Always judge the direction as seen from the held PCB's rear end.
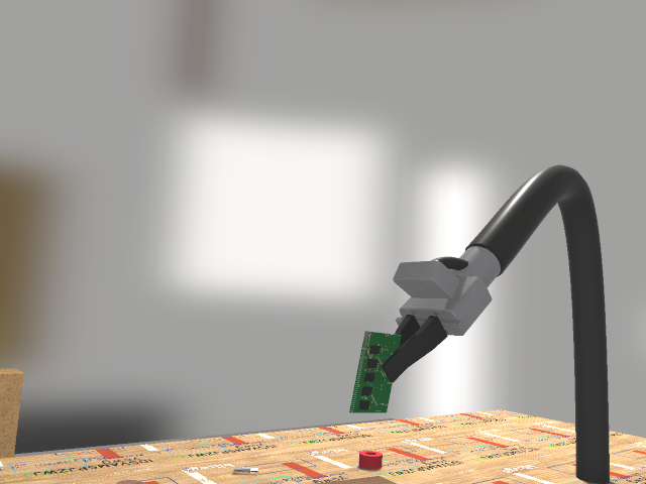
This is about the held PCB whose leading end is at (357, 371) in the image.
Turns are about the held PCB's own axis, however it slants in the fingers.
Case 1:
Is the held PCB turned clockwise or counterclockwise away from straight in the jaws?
Counterclockwise
